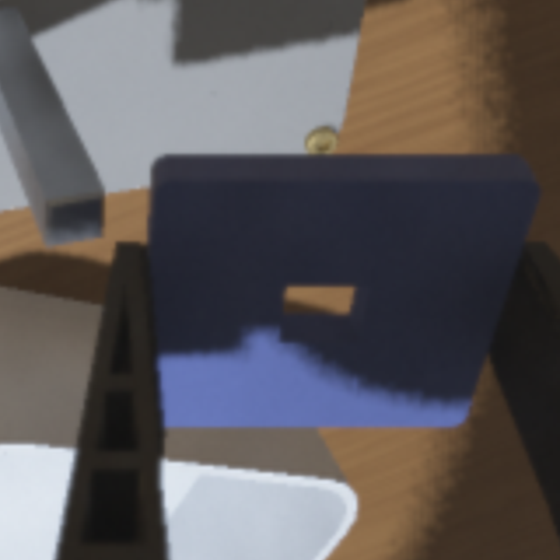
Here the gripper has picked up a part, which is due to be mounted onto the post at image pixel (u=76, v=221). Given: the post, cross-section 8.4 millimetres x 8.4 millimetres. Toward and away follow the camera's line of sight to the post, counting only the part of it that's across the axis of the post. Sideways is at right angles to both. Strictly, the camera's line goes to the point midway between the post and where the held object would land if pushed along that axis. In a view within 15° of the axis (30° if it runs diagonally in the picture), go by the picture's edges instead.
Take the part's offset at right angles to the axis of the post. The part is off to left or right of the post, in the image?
Right

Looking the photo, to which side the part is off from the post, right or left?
Right

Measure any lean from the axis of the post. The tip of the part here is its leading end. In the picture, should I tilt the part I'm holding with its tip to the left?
Yes

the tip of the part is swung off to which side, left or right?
right

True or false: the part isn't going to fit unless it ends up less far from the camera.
True
